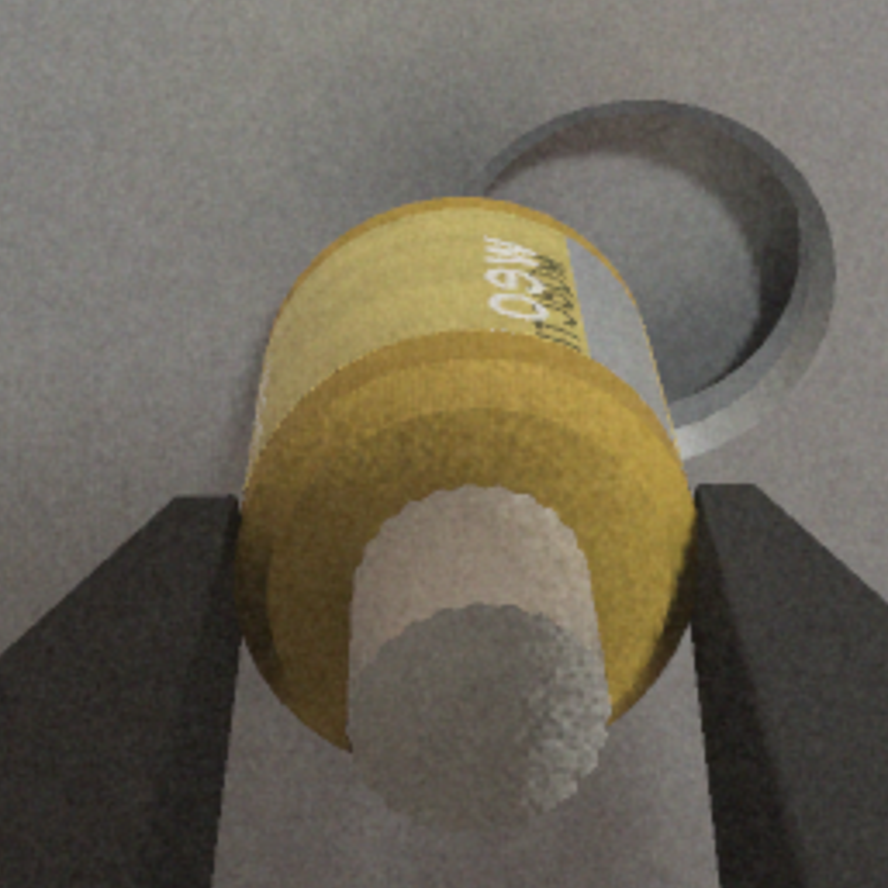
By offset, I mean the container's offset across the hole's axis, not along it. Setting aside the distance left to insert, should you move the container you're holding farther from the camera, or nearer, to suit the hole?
Farther
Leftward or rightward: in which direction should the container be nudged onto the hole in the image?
Rightward
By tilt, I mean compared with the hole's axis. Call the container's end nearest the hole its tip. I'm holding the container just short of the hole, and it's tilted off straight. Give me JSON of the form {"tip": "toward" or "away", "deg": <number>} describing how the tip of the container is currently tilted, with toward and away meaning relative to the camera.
{"tip": "away", "deg": 3}
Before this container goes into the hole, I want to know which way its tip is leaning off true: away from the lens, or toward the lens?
Away from the lens
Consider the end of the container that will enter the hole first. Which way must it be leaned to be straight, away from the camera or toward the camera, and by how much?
Toward the camera, 3°
